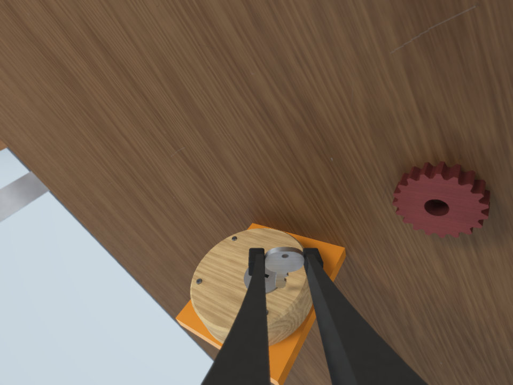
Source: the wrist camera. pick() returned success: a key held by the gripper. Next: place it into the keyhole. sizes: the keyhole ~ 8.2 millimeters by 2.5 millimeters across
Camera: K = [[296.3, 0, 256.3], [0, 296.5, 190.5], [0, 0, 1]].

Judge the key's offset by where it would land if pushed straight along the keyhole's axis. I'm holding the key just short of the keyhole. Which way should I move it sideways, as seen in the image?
Left.

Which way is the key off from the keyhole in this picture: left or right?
right

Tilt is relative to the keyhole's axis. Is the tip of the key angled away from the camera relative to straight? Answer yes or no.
yes

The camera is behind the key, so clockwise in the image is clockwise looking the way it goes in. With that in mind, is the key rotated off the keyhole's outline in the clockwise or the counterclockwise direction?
It's rotated off in the counterclockwise direction.

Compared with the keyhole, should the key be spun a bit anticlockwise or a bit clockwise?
clockwise

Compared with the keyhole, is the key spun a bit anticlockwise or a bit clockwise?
anticlockwise

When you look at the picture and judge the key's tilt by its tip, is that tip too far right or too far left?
The tip is too far left.

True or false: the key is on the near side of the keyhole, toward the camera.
True
